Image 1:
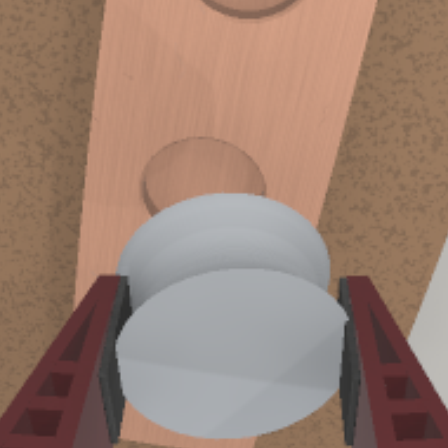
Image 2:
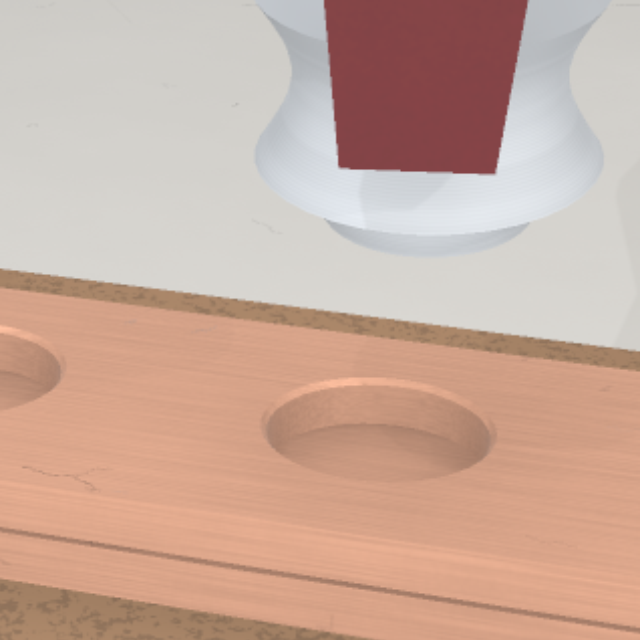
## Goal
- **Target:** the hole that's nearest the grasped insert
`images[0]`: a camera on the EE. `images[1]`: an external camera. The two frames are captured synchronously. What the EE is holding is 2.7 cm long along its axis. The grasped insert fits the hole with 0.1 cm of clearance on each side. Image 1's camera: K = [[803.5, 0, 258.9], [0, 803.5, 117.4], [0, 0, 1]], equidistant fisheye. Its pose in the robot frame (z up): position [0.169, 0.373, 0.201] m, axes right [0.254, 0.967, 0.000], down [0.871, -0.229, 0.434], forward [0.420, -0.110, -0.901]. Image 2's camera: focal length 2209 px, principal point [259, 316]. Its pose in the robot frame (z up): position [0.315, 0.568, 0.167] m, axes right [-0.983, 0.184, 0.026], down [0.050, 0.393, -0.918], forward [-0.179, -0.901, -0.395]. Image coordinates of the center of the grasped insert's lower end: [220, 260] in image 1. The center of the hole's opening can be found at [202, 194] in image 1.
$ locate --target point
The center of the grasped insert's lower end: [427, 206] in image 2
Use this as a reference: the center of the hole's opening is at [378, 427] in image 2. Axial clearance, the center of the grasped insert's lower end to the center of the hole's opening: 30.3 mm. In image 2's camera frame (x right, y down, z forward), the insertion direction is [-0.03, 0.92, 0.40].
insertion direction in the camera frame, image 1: [0.00, -0.43, 0.90]
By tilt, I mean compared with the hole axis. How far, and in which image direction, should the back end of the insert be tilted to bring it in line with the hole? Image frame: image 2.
2.1° to the right
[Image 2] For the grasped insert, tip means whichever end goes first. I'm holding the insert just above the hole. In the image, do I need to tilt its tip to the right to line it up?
No
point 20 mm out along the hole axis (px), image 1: [196, 246]
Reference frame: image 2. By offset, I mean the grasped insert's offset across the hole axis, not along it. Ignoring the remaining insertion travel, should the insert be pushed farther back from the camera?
Yes.
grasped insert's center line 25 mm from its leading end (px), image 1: [234, 354]
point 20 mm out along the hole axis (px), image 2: [386, 271]
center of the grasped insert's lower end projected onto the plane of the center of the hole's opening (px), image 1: [226, 178]
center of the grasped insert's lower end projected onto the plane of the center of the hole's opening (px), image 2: [412, 449]
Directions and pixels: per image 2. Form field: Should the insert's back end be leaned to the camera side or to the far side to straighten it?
The back end should be leaned 7.3° to the far side.
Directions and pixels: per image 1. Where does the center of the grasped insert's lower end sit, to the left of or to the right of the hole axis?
right
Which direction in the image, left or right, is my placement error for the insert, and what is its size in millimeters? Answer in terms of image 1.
Right, 5 mm
